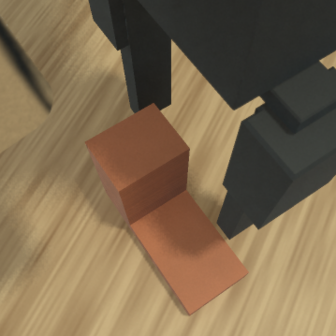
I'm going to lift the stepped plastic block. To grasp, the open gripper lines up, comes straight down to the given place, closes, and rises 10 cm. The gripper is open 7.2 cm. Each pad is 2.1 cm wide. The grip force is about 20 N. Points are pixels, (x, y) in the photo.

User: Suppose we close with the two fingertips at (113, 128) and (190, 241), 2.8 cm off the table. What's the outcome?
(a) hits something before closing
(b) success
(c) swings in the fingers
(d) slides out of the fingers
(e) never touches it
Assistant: b
